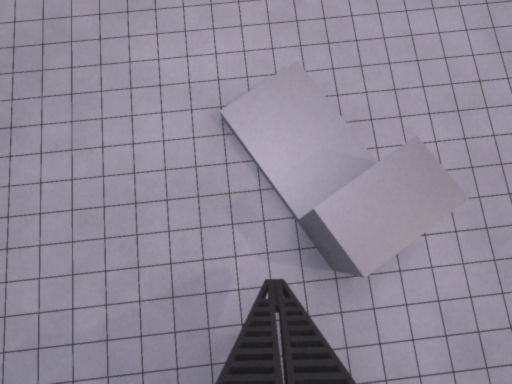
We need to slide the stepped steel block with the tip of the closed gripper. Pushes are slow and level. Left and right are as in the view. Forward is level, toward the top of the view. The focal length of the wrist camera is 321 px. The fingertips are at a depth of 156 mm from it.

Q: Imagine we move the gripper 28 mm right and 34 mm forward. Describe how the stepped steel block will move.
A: It slides along with almost no turn.
